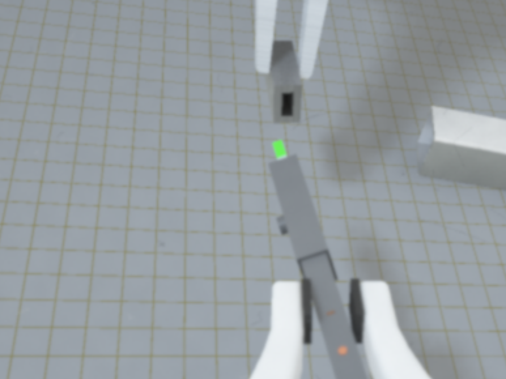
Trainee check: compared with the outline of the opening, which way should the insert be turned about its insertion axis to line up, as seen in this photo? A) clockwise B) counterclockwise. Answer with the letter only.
A
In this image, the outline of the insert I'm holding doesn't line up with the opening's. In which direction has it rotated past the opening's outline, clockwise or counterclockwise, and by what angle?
Counterclockwise, 17°.
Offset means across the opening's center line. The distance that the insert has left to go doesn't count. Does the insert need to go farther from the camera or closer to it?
Farther from the camera, by 4 mm.
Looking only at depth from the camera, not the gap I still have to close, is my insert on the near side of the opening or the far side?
It's on the near side.
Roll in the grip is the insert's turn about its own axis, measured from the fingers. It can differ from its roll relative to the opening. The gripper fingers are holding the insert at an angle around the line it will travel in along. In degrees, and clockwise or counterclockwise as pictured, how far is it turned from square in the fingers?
15 degrees, counterclockwise
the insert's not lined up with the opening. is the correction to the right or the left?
to the right
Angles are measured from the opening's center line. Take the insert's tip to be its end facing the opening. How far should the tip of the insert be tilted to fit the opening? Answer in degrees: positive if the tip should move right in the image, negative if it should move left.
+5°
